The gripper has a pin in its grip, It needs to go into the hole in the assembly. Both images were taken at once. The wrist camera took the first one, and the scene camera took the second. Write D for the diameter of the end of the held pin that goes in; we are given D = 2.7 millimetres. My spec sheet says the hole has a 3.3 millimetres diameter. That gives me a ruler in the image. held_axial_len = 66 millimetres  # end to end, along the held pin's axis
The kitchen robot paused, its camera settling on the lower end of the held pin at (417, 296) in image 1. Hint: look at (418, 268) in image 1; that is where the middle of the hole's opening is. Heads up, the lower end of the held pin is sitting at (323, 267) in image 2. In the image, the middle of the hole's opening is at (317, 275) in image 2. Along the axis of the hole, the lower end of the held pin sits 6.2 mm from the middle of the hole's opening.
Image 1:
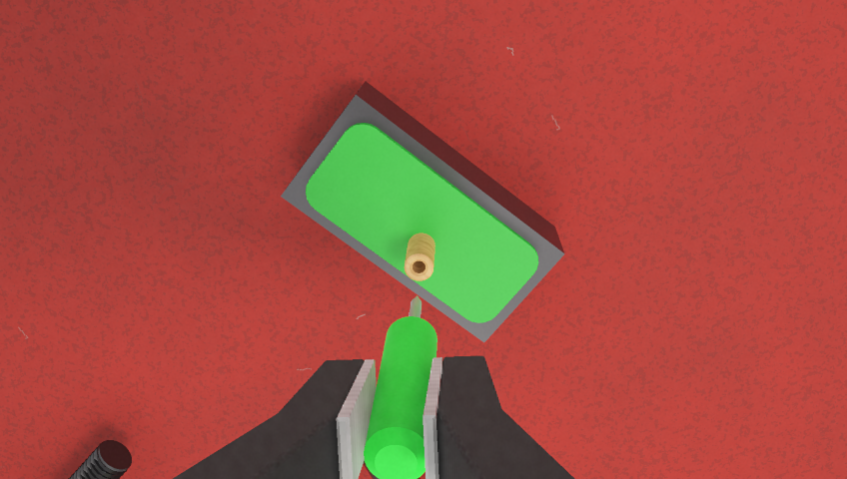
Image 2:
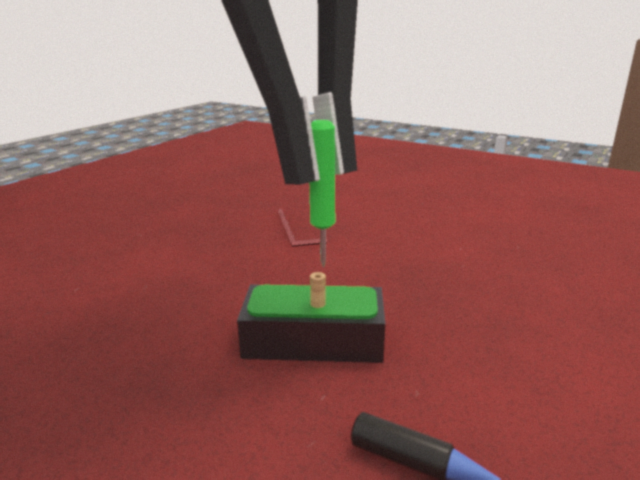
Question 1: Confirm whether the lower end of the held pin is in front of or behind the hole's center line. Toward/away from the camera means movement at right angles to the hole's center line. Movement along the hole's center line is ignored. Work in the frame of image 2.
in front

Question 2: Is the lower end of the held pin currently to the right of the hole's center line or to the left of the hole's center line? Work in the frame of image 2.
right

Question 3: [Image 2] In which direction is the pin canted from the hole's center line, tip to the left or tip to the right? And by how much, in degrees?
0°
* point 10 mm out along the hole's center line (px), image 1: (416, 284)
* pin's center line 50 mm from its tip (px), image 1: (402, 409)
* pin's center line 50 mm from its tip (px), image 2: (321, 160)
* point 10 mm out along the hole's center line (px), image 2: (317, 256)
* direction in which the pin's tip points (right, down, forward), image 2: [0.02, 0.91, 0.41]
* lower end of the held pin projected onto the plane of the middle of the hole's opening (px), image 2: (323, 279)
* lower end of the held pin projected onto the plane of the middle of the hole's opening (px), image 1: (418, 286)

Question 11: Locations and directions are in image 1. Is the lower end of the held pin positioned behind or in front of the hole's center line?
behind

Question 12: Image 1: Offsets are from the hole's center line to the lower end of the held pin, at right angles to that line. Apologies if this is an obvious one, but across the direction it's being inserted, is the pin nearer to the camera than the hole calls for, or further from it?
further
